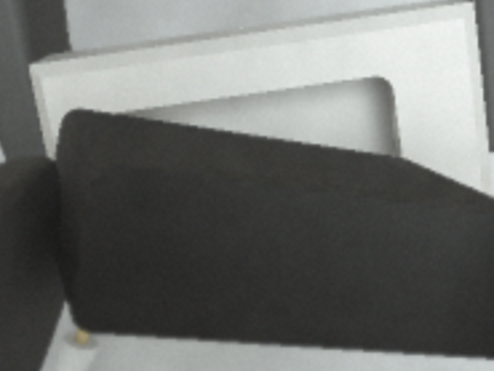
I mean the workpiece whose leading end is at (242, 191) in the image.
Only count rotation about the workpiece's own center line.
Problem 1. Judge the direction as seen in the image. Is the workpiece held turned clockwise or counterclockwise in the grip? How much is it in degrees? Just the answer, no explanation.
Clockwise, 12°

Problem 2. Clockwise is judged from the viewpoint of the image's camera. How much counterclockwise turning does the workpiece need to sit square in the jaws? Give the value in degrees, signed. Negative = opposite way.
12

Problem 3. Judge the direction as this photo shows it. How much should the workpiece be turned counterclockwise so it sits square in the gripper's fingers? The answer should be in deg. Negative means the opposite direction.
12
